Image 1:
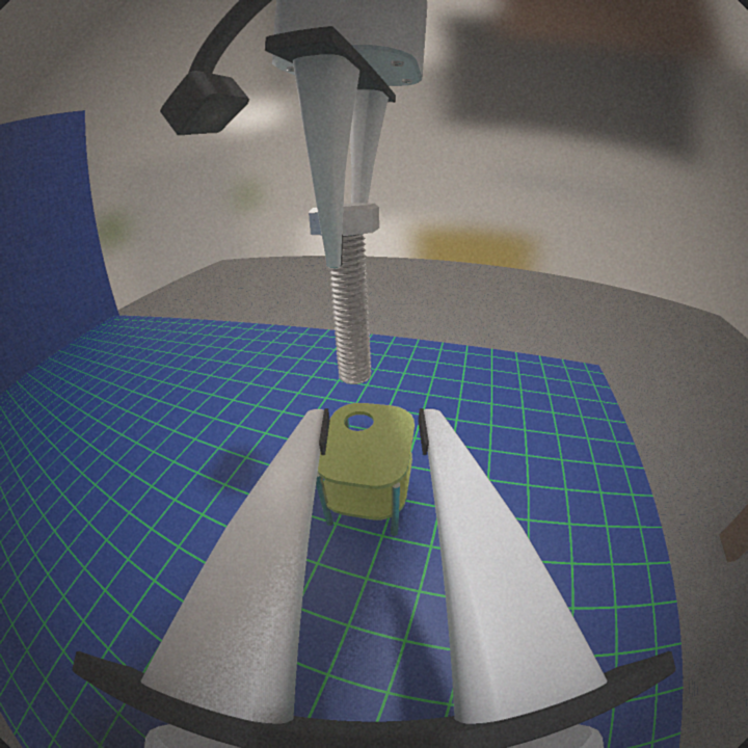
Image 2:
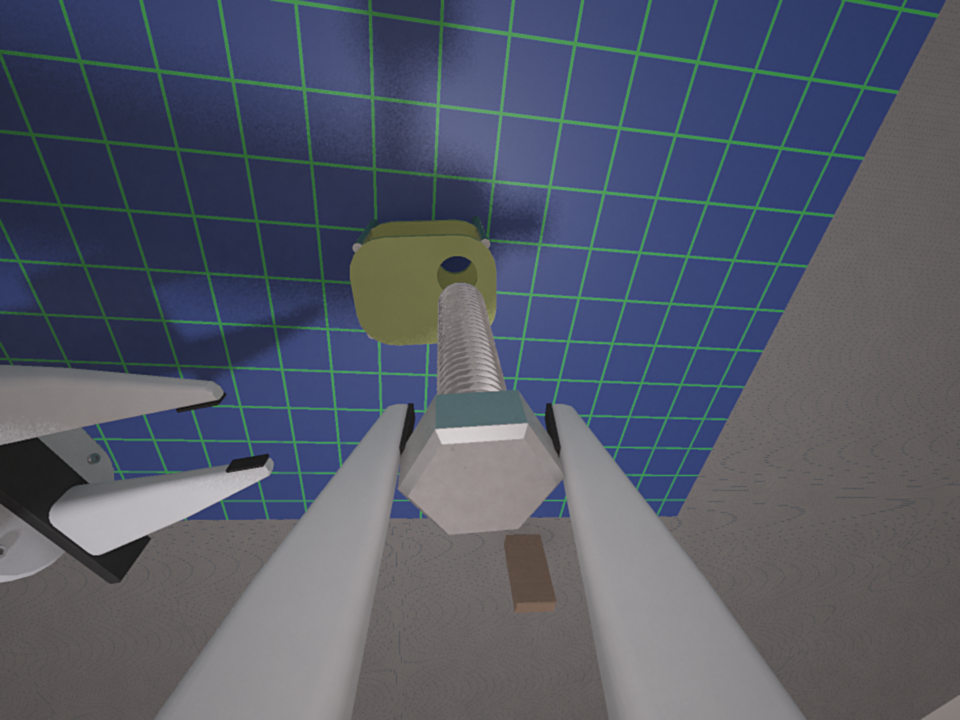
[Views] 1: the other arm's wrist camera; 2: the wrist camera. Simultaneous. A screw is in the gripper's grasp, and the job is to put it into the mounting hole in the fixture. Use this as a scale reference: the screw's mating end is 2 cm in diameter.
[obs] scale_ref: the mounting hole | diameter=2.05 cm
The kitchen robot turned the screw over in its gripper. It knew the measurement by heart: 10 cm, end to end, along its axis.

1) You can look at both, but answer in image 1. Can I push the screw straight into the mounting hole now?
Yes. It's lined up and straight, so slide it straight in.
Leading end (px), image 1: [355, 376]
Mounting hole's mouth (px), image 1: [358, 420]
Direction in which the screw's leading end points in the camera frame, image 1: [0.03, 0.84, 0.54]
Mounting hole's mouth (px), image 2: [457, 276]
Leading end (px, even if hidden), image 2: [460, 303]
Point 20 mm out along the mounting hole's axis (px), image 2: [459, 290]
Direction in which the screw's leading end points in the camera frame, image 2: [-0.09, -0.51, 0.86]
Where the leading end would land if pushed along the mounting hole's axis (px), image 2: [457, 276]
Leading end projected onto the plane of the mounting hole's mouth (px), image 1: [358, 420]
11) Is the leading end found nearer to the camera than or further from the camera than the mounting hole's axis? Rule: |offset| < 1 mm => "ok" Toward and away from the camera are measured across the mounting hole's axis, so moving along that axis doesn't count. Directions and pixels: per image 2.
ok
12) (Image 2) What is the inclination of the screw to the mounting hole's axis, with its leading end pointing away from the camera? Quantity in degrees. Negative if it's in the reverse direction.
-0.2
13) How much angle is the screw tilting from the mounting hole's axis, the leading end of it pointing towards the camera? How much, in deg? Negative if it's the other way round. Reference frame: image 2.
0.2
